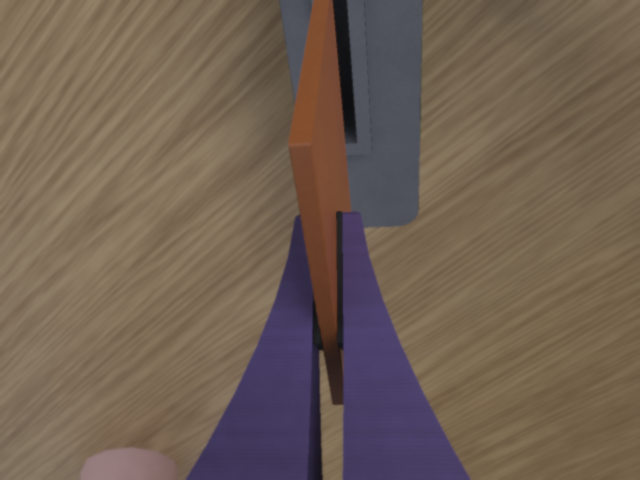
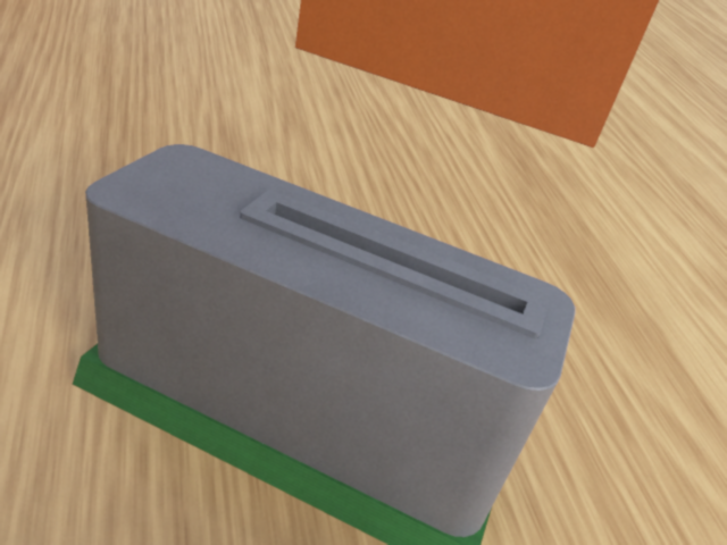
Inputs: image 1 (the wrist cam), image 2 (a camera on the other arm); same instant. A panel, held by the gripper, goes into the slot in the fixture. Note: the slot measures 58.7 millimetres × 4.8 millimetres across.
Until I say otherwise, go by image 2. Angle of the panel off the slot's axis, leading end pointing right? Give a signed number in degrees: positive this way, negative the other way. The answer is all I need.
0.0
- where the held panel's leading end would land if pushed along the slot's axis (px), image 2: [395, 256]
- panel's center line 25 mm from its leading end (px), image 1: [332, 187]
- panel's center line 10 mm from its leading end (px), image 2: [453, 37]
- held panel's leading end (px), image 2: [438, 93]
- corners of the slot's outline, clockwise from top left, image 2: [265, 210], [276, 202], [527, 301], [523, 314]
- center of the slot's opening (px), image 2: [392, 254]
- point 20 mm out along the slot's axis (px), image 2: [414, 170]
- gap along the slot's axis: 36 mm
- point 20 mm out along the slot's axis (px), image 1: [339, 86]
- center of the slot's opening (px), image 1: [341, 50]
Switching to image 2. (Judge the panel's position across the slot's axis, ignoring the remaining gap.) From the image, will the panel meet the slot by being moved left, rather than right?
Yes
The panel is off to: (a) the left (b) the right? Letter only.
b
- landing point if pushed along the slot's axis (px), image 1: [341, 47]
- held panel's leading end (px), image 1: [336, 118]
